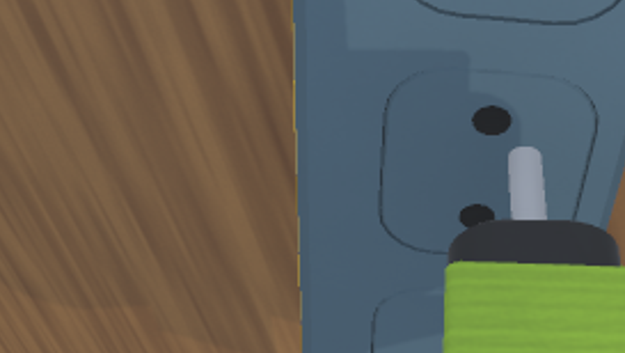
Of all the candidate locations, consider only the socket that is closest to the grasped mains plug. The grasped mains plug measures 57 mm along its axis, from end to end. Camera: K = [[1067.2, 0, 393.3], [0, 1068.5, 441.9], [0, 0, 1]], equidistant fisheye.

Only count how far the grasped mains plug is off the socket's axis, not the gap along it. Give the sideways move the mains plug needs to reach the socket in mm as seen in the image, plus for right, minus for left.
-4.8 mm

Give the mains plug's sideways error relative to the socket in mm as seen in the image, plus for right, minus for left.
+4.8 mm

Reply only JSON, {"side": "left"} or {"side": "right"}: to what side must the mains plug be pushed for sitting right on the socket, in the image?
{"side": "left"}

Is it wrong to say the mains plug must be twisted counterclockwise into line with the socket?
Yes

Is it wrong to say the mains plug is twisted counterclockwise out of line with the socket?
No

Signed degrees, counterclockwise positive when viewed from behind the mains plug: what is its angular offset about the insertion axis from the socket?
+4

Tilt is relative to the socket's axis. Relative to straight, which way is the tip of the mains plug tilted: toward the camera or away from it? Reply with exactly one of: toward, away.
toward

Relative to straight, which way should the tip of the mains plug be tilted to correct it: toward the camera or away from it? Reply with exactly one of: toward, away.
away

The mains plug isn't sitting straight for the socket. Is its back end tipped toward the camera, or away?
Away
